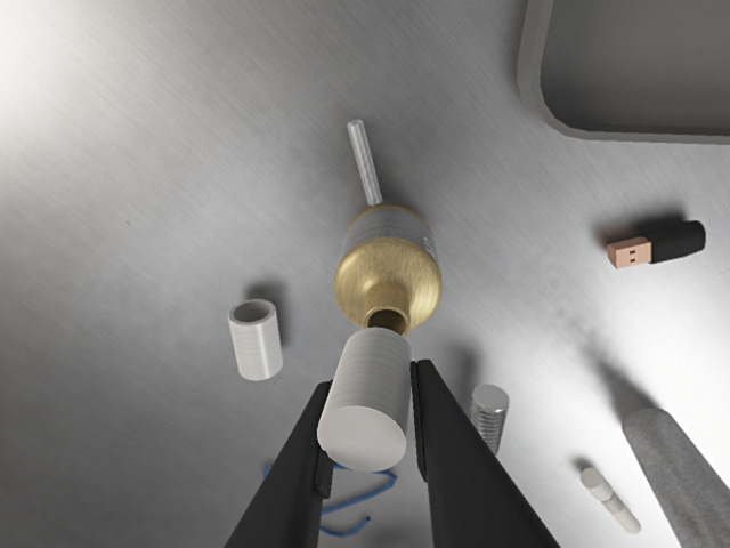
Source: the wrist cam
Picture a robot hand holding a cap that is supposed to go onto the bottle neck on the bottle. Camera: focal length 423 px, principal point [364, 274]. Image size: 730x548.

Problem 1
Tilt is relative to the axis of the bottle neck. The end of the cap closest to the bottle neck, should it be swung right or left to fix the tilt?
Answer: It should be swung left.
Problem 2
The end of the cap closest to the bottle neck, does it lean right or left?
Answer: It leans right.
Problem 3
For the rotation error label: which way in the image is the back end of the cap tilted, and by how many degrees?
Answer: Left, 6°
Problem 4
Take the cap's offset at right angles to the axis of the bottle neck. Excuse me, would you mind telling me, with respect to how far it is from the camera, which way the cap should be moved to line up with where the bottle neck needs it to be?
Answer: Nearer the camera
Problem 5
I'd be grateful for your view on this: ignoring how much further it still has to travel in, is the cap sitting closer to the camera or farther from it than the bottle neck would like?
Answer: farther
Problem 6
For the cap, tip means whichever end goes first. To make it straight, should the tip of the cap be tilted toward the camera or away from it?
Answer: The tip should be tilted 3° toward the camera.
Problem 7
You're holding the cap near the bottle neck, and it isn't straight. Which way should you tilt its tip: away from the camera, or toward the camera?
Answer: toward
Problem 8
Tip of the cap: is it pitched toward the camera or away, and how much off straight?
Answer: Away, 3°
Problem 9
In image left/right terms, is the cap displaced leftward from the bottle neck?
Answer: Yes
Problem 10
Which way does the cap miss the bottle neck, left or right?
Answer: left
